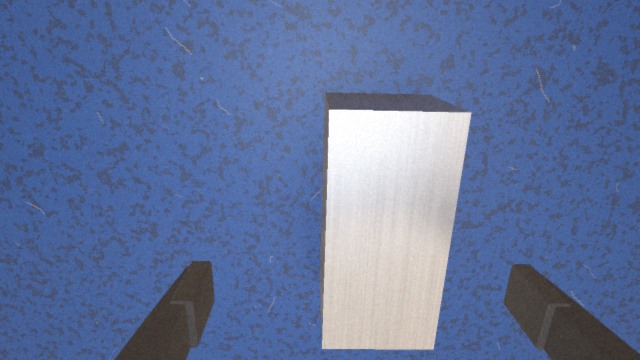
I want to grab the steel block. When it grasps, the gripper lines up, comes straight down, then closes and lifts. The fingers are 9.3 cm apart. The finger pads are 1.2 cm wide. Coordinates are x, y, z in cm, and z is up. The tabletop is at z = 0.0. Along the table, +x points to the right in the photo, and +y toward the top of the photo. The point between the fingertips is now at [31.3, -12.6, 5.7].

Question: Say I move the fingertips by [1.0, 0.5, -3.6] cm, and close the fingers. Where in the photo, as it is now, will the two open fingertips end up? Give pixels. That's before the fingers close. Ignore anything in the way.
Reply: [260, 217] and [490, 220]

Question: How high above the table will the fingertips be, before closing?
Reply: 2.1 cm

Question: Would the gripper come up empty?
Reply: No

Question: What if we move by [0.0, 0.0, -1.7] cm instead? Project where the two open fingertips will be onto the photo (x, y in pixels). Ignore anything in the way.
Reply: [225, 252] and [483, 255]

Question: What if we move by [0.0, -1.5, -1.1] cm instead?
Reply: [225, 298] and [485, 300]
